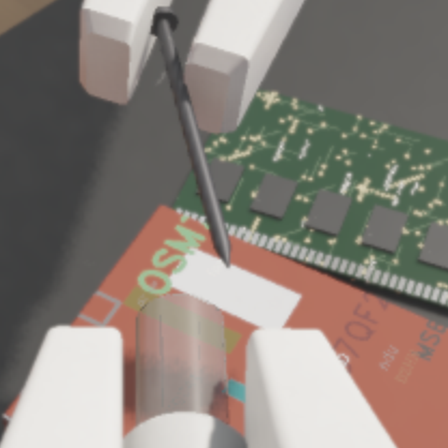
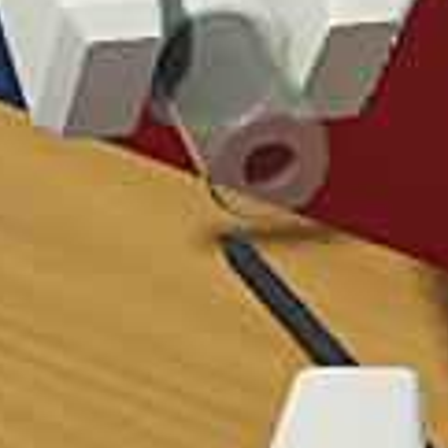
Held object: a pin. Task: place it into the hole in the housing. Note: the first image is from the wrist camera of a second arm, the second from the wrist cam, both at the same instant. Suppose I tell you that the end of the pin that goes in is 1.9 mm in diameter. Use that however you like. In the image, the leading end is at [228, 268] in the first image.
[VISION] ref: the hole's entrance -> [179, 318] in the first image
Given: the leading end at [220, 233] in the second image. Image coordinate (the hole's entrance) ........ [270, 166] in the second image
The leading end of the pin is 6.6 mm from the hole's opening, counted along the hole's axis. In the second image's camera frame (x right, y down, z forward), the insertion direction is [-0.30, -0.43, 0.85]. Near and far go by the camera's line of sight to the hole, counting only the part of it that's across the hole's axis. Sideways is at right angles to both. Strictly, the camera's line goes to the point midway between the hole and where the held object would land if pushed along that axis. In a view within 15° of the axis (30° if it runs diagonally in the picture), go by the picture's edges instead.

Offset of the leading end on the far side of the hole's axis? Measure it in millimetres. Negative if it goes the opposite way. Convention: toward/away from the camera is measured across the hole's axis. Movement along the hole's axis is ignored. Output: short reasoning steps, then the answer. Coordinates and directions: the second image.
The second image: leading end at [220, 233], hole at [270, 166]
The first image: leading end at [228, 268], hole at [179, 318]
Let g be the gap along the axis, d the offset away from the second image's camera, and s the offset to the right in the second image
s ≈ -4.8 mm
In the second image it looks 2.1 mm out along the axis: 0.58 g + 0.81 d + 0.02 s = 2.1
In the first image it looks 4.8 mm out along the axis: 0.8 g - 0.51 d + 0.3 s = 4.8
Solving: g = 6.5 mm, d = -2.0 mm
Answer: -2.0

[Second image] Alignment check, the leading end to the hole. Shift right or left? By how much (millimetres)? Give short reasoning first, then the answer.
Leading end at [220, 233], hole at [270, 166]
Gap along the axis ≈ 6.6 mm
Pushed straight in, it lands at [193, 179]
Its miss has a component of 73.9 px left
Scale that way ≈ 15.37 px/mm
Offset = 73.9 / 15.37 = 4.8 mm
Answer: Right, 4.8 mm

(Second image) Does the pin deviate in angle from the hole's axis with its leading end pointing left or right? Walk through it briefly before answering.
Leading end at [220, 233]
10 mm back along its center line: [292, 314]
If it were straight, that would be at [265, 324]
The difference has a component of 28.4 px right
At about 17.0 px/mm, that's 28.4 / 17.0 = 1.7 mm
Its rear end leans asin(1.7 / 10) = 10° that way, so its leading end points left
Answer: Left

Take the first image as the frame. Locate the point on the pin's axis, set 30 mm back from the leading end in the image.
[172, 64]

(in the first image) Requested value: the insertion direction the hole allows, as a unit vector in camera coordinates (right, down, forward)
[-0.01, 0.69, -0.73]

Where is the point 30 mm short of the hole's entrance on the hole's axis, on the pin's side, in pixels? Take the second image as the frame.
[425, 447]

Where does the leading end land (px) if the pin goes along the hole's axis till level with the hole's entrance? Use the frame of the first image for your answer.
[232, 321]
